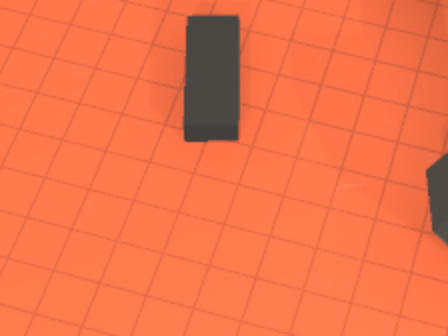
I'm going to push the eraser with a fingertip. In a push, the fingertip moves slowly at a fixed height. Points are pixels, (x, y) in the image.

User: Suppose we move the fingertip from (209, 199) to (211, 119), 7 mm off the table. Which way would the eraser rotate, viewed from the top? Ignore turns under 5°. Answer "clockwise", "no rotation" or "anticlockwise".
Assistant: no rotation
